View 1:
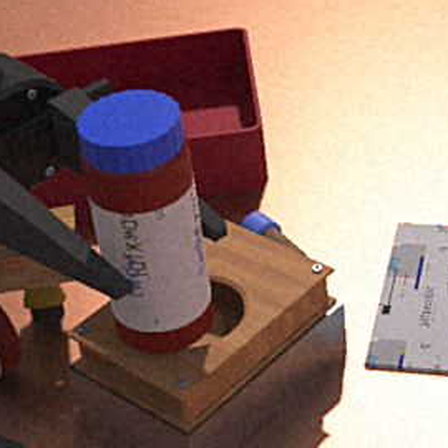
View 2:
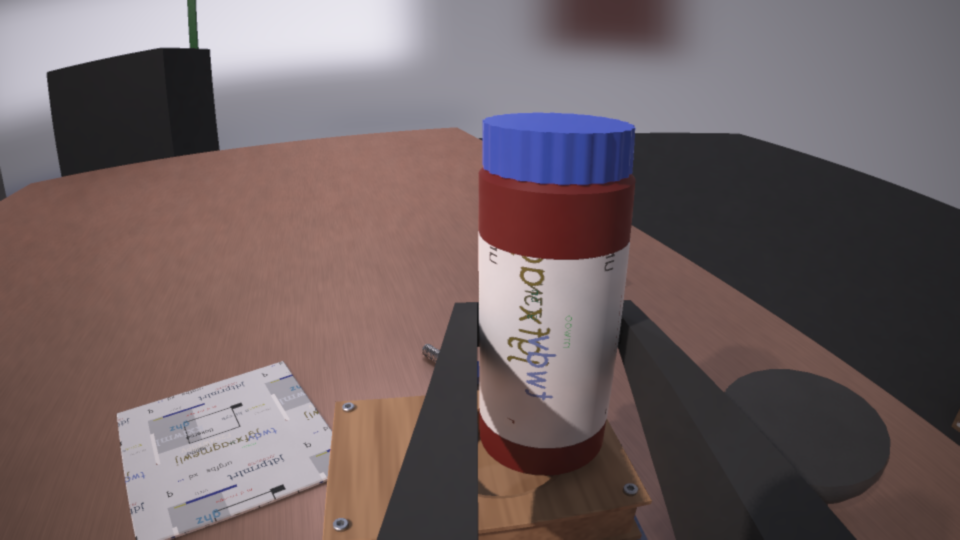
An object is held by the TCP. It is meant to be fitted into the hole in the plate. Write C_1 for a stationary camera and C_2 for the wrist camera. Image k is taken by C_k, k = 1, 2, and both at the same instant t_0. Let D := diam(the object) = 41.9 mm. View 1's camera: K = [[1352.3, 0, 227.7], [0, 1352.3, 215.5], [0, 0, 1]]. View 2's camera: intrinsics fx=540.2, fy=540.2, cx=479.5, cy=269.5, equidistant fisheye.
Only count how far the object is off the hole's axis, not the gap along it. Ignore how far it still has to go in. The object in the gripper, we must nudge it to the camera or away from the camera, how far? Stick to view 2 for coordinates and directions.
To the camera, 2.4 mm.
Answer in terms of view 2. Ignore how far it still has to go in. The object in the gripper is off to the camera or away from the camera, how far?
Away from the camera, 2.4 mm.
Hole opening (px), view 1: (192, 310)
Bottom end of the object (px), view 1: (165, 323)
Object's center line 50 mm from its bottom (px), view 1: (148, 229)
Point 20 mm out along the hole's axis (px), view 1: (186, 274)
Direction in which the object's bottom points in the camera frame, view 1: [0.11, 0.80, 0.59]
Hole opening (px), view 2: (497, 445)
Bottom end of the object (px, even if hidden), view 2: (541, 436)
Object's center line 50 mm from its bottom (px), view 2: (550, 306)
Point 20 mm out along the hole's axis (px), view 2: (498, 399)
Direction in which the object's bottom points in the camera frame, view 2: [0.00, 0.92, 0.40]
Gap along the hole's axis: 2.7 mm
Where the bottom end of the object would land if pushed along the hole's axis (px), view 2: (541, 442)
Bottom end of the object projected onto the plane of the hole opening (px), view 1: (166, 328)
